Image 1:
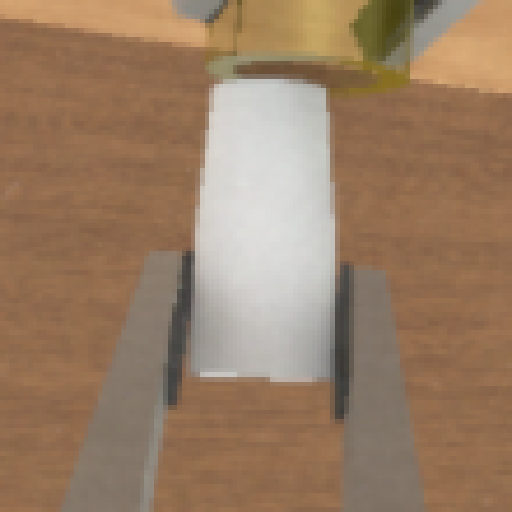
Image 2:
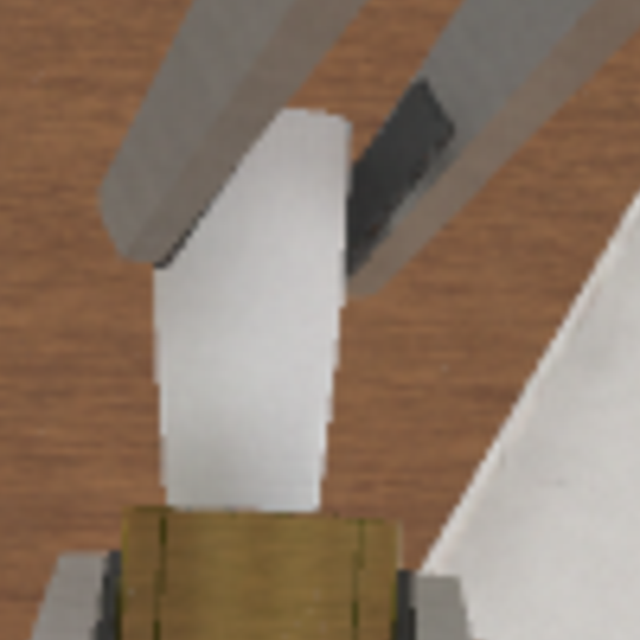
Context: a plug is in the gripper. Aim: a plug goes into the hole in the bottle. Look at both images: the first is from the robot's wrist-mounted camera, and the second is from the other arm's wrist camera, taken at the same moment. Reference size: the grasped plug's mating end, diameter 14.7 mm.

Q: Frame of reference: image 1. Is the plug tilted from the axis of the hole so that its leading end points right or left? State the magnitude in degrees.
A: Left, 2°
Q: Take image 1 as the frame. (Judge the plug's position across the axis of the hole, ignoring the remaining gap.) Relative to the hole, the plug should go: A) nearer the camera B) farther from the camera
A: A
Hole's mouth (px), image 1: (306, 75)
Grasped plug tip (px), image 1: (269, 90)
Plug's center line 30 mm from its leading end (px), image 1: (261, 372)
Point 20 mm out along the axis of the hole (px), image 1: (293, 270)
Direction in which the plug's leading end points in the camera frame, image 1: [0.03, -0.99, 0.12]
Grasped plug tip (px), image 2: (241, 508)
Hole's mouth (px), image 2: (262, 513)
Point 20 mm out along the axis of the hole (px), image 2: (278, 249)
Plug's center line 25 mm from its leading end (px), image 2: (250, 192)
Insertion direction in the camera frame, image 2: [-0.06, 1.00, -0.01]
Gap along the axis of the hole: 0.0004 m
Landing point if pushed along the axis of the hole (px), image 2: (241, 513)
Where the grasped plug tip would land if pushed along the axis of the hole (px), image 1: (269, 86)
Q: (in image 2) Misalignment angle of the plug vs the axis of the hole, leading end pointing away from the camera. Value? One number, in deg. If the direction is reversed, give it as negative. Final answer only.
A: 2
